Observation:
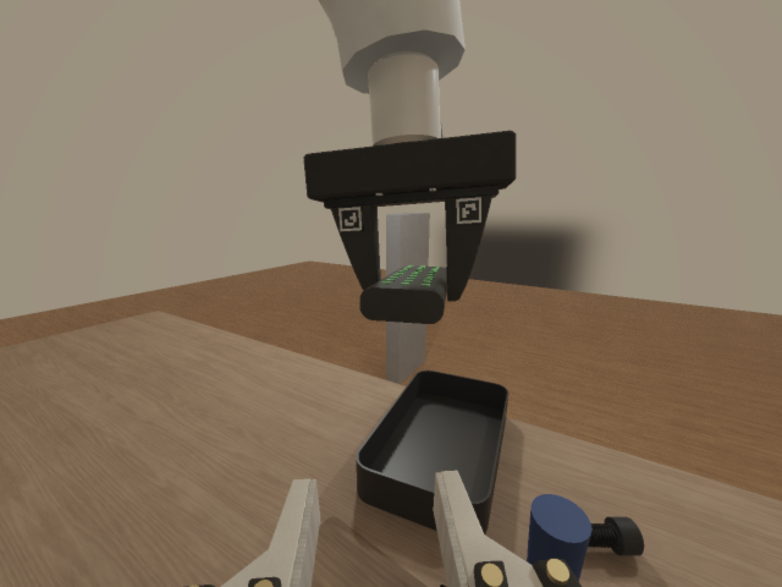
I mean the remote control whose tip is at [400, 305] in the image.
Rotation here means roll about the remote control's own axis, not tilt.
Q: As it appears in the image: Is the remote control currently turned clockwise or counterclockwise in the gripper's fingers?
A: Clockwise
